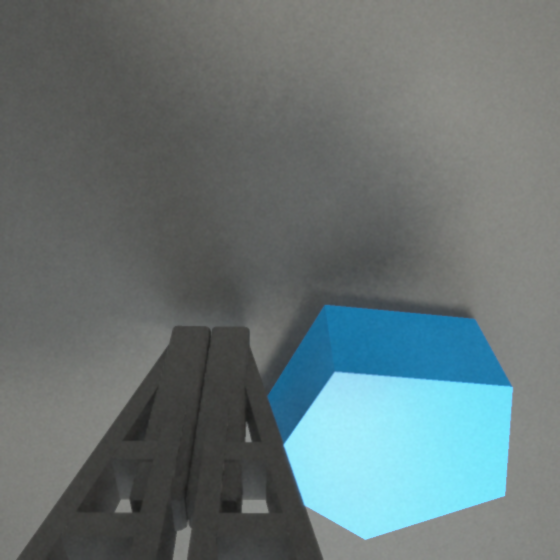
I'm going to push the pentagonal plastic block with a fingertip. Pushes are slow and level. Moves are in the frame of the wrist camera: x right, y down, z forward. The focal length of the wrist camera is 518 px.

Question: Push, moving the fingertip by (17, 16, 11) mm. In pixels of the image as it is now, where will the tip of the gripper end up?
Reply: (297, 411)

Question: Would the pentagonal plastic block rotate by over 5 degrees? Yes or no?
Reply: Yes

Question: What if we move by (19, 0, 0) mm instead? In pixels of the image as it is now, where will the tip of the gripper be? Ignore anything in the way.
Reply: (310, 340)
